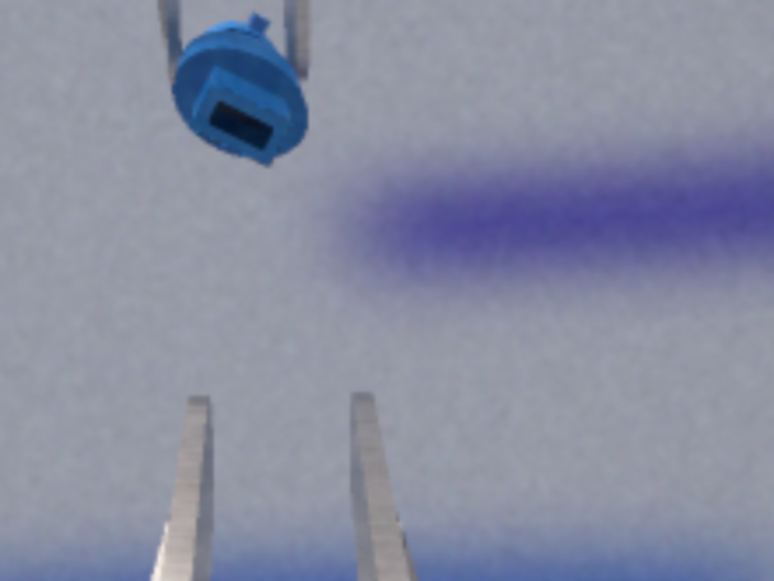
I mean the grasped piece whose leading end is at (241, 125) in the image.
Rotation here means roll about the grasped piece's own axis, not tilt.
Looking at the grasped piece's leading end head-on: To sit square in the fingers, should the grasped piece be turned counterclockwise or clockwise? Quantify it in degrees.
Counterclockwise, 29°
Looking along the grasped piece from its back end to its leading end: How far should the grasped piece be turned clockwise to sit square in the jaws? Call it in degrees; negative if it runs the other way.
+29
